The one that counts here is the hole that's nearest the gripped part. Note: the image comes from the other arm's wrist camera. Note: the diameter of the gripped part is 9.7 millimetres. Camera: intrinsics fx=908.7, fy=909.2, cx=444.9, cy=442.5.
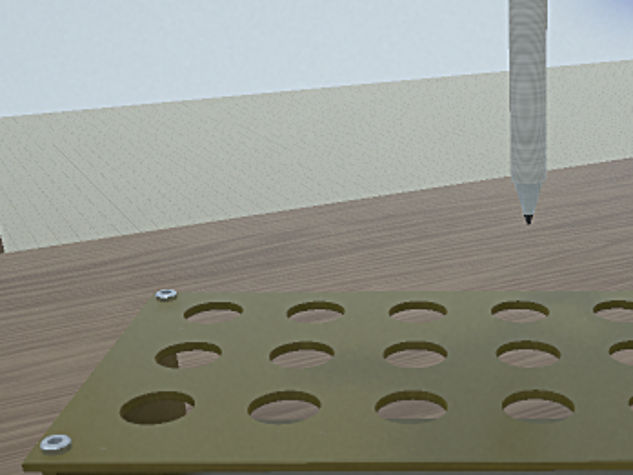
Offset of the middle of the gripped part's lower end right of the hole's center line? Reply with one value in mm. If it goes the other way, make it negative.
1.4
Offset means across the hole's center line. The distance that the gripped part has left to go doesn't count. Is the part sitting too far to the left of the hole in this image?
No
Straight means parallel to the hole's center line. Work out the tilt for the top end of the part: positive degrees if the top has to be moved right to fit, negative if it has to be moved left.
+3°
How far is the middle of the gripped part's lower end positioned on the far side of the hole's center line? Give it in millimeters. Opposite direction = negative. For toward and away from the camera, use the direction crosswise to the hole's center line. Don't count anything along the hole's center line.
6.9
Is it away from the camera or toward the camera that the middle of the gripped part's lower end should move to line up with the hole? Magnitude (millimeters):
Toward, 6.9 mm
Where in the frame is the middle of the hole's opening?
[520, 311]
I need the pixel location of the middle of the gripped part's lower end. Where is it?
[528, 224]
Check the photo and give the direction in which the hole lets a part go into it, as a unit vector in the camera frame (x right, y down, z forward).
[0.00, 0.87, 0.50]
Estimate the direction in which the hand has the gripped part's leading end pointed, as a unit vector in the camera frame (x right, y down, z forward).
[0.05, 0.86, 0.51]
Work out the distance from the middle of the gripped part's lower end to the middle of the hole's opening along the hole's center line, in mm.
23.2 mm
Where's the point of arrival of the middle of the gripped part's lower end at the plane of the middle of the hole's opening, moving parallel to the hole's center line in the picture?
[525, 302]
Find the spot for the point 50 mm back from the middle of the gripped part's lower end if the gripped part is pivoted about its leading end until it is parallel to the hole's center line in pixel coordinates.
[537, 29]
